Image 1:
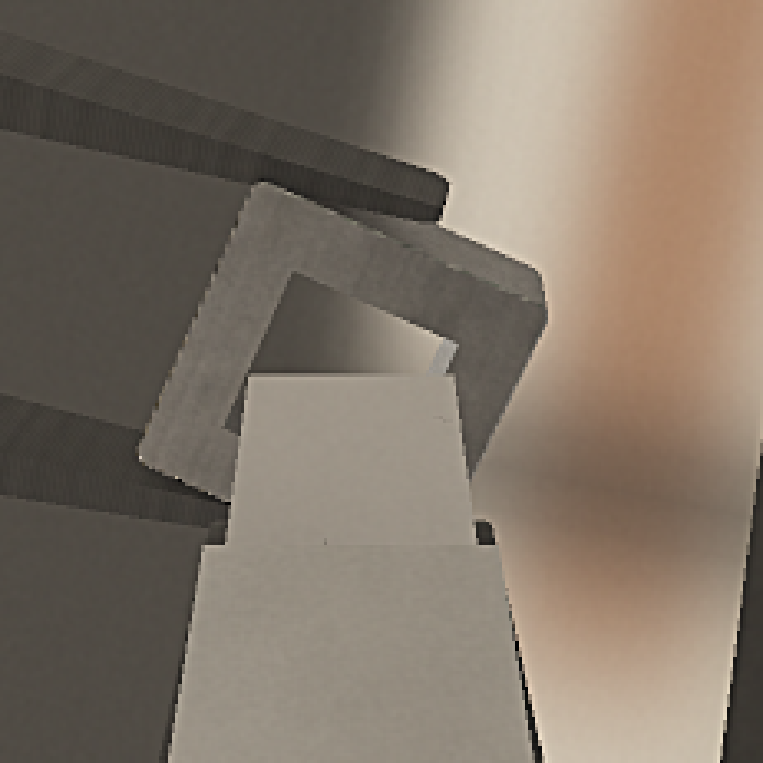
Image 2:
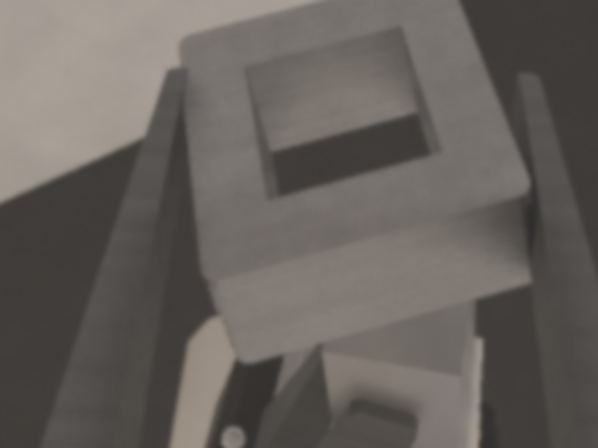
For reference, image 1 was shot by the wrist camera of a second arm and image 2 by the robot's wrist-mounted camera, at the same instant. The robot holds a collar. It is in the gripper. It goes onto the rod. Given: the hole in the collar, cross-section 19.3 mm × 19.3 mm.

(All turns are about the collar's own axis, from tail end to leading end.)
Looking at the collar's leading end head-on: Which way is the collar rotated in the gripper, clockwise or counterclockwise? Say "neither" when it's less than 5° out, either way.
Clockwise
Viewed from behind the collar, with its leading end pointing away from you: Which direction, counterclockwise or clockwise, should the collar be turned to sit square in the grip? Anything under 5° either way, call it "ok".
Clockwise
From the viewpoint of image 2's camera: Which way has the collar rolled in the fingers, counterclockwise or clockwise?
Counterclockwise
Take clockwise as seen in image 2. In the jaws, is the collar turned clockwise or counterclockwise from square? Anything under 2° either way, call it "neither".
Counterclockwise
